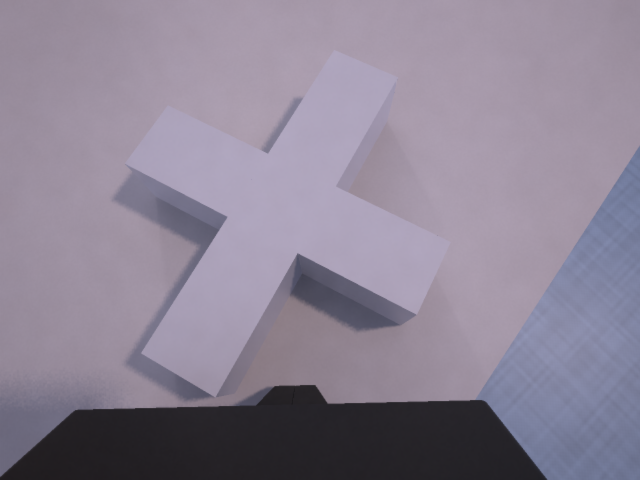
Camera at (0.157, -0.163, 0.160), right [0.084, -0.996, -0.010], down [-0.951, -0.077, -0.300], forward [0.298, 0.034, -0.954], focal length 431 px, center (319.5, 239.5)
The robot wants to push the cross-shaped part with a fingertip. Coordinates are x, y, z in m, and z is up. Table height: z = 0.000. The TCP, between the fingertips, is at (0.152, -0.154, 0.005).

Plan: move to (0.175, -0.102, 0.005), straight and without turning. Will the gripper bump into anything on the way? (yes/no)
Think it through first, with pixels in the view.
Path of the gripper's tip: (295, 391) to (159, 310)
Height above the table: 0.005 m to 0.005 m
After 0.010 m, a finger hits the cross-shaped part at (215, 394).
Answer: yes

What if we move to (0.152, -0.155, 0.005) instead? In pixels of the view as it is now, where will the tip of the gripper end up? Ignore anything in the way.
(297, 391)

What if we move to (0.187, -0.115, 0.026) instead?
(181, 265)
